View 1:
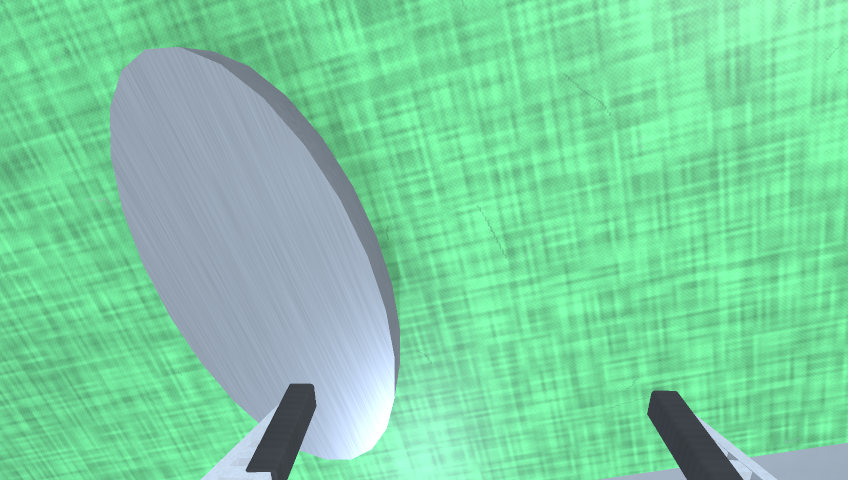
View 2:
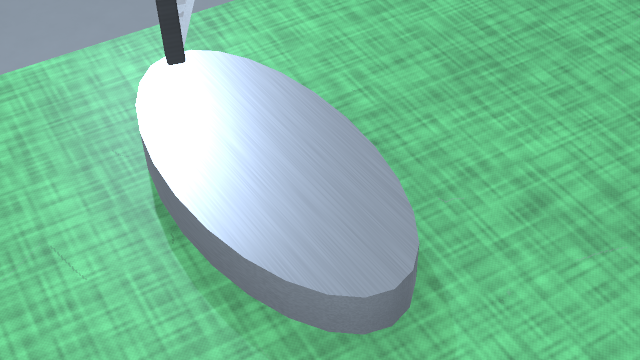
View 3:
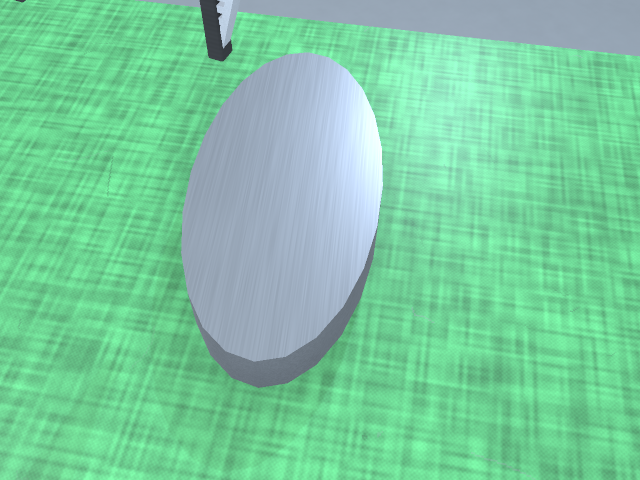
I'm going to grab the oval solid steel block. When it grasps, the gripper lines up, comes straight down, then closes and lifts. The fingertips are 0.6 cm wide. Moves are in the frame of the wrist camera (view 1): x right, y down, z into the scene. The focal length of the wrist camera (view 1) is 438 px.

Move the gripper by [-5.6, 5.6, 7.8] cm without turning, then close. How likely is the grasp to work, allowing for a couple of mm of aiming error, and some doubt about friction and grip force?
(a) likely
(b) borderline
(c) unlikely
c
